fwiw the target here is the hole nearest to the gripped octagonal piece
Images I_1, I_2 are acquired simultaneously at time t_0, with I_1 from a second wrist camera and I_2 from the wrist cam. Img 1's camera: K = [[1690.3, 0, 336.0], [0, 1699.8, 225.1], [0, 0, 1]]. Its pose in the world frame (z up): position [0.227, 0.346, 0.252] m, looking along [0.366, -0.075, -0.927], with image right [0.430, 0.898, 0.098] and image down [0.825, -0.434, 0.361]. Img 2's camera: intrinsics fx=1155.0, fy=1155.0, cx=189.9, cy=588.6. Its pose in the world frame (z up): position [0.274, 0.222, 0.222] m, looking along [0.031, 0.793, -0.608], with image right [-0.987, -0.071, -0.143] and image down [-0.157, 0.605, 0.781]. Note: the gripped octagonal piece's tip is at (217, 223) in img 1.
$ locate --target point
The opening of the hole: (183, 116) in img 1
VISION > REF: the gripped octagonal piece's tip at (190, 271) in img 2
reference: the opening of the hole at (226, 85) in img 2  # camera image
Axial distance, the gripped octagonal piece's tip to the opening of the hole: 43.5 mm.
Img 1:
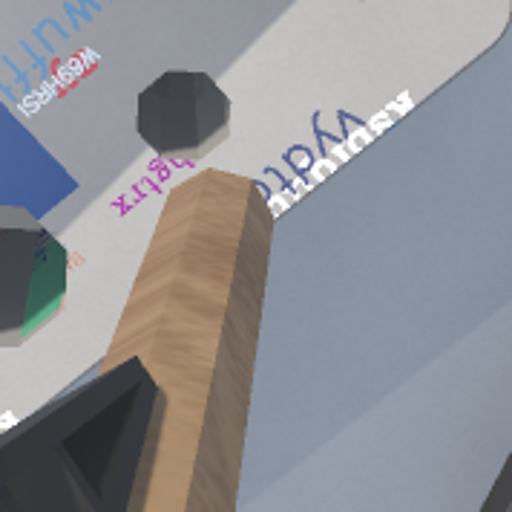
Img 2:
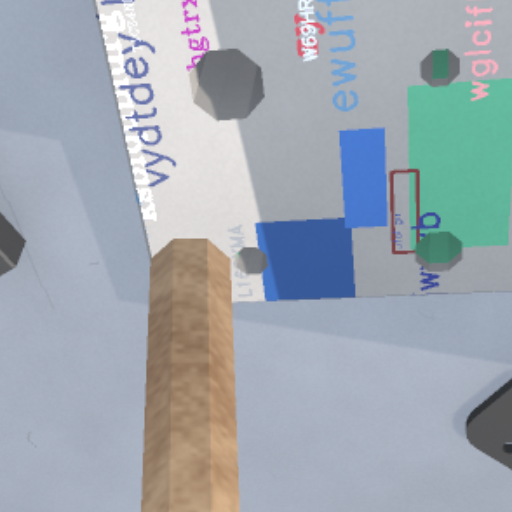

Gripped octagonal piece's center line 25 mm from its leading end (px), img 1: (198, 296)
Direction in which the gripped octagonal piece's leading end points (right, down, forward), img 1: [0.00, -0.26, 0.97]
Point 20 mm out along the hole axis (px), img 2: (210, 154)
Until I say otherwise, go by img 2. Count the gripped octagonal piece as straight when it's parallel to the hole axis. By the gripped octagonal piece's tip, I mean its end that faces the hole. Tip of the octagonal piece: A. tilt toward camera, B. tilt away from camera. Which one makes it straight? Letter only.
A
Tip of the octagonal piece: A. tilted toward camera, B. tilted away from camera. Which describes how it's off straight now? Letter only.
B
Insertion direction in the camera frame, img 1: [-0.10, -0.36, 0.93]
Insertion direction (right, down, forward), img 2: [0.14, -0.78, 0.61]
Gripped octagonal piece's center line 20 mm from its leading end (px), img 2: (190, 365)
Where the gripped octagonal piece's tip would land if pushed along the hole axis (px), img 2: (228, 107)
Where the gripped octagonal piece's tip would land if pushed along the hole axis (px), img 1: (206, 98)
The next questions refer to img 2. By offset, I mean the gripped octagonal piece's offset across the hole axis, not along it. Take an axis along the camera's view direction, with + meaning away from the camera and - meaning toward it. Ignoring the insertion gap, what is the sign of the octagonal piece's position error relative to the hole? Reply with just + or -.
+
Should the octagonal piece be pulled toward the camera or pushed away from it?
pulled
